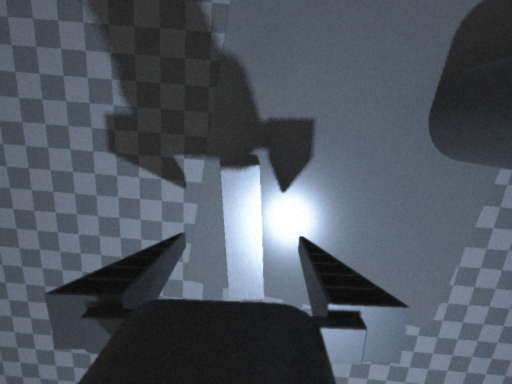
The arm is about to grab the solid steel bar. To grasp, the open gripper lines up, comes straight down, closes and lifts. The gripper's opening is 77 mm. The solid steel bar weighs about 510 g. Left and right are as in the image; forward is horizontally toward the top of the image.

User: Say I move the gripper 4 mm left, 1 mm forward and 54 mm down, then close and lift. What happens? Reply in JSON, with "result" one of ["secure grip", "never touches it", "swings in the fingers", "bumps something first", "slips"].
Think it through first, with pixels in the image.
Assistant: Open fingertips: [198, 213] and [285, 216]
Their height above the table: 9 mm
Way in: clear.
The fingers overlap it by 7 mm from their tips.
Width at the pads: 32 mm
Once gripped, the pads press on it head-on.
Weight: about 510 g
Center of mass: [244, 233], 18 mm horizontally from the middle of where it's gripped
The pads can hold that.
Answer: {"result": "secure grip"}
